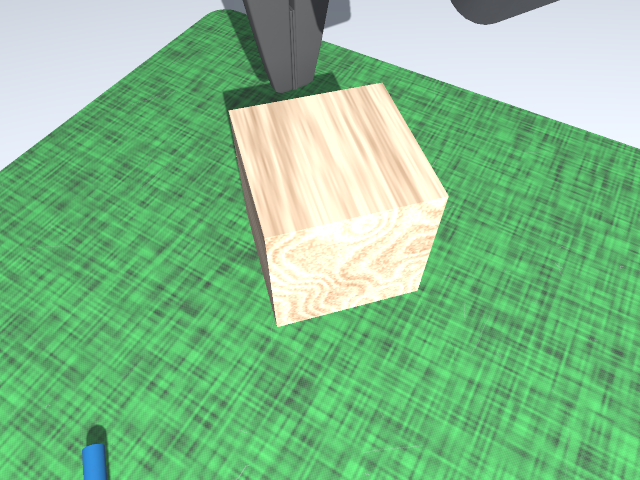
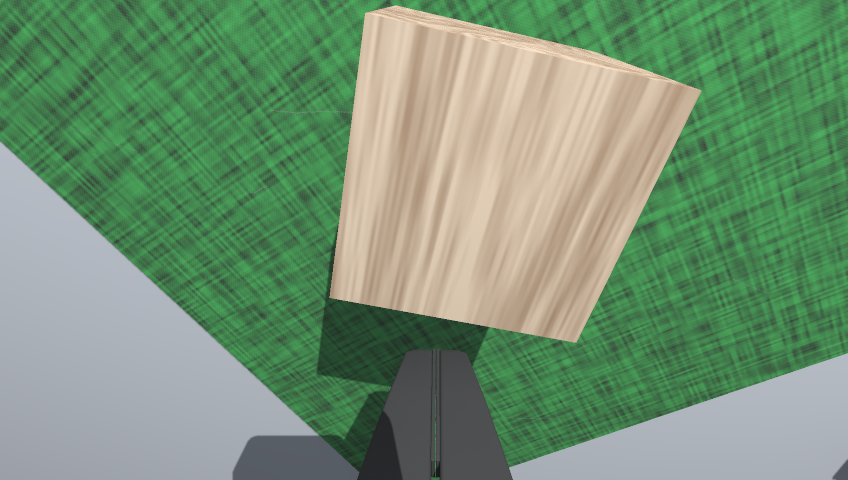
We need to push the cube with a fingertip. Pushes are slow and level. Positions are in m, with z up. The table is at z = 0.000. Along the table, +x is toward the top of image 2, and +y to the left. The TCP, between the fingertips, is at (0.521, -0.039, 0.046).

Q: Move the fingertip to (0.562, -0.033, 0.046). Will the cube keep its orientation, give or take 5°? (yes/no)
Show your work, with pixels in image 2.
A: The push goes from (436, 356) to (410, 222).
In image 2, it goes mostly up.
The center of mass is at (478, 160). Projected to the push's height, it's at (484, 185).
The push's line passes left of the center of mass.
Pushing up, left of the center of mass, turns it clockwise.
Answer: no

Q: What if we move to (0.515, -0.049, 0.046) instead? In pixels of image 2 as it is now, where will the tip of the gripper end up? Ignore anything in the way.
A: (471, 371)

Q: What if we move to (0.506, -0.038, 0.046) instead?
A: (430, 394)
